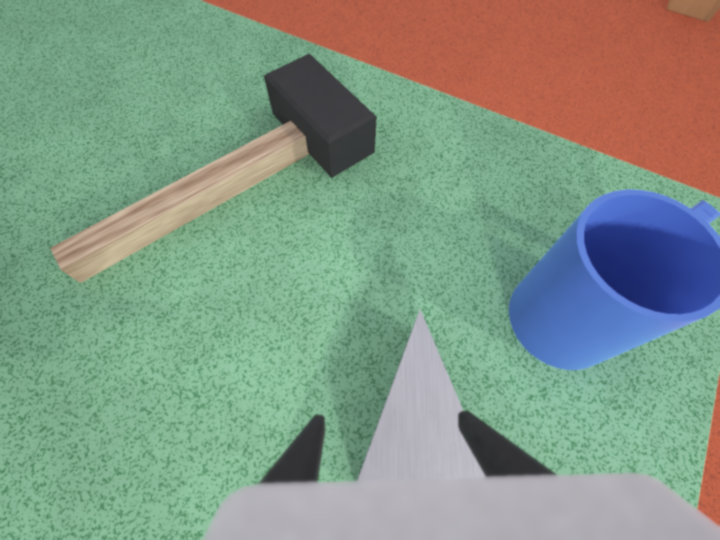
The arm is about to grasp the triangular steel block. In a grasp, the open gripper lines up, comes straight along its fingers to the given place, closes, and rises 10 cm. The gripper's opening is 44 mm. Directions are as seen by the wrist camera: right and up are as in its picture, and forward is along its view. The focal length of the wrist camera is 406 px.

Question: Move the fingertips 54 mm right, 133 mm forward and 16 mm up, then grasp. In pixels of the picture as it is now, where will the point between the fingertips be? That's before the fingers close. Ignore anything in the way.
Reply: (458, 322)

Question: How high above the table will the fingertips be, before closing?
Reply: 22 mm

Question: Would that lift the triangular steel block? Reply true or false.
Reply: false

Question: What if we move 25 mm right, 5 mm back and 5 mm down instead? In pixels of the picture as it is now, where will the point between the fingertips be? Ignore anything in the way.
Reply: (473, 444)

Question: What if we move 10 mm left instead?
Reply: (361, 422)

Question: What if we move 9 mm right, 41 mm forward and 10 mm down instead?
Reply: (405, 410)

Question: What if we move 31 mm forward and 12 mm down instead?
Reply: (385, 421)

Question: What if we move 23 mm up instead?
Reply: (391, 353)

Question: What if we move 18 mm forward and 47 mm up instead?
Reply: (388, 279)

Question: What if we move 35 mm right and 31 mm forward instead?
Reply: (470, 393)

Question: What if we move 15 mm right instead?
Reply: (436, 422)
